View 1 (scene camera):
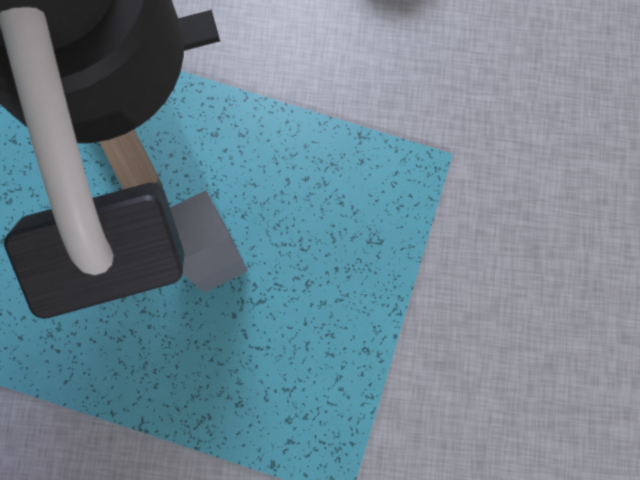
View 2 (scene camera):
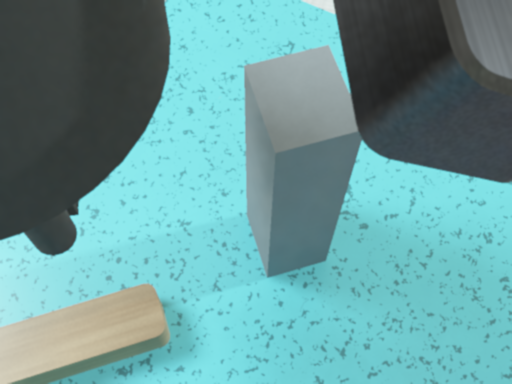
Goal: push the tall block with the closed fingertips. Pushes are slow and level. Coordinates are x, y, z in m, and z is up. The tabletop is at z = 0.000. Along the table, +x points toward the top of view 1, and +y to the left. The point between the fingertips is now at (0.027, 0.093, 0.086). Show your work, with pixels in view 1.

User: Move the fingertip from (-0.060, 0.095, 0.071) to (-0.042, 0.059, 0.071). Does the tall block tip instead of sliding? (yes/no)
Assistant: Center of mass: (205, 247)
Path: (123, 279) to (192, 245)
The push is 0.071 m up, and the edge of the base is 0.015 m past the center of mass.
Tipping takes table friction over about 0.2, and most tables have more.
Answer: yes
